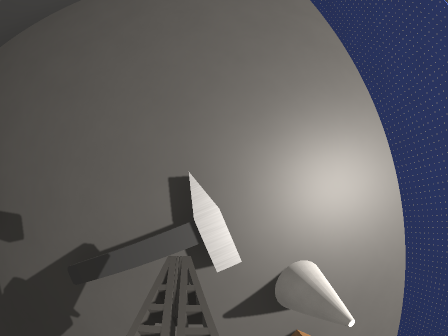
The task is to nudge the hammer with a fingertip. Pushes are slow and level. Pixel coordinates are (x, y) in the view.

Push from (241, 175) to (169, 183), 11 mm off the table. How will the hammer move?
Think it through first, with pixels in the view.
In the view, it goes mostly left.
The center of mass is at (204, 231).
The push's line passes above the center of mass.
Pushing left, above the center of mass, turns it counterclockwise.
Answer: It slides, and turns counterclockwise by about 35° (seen from above).
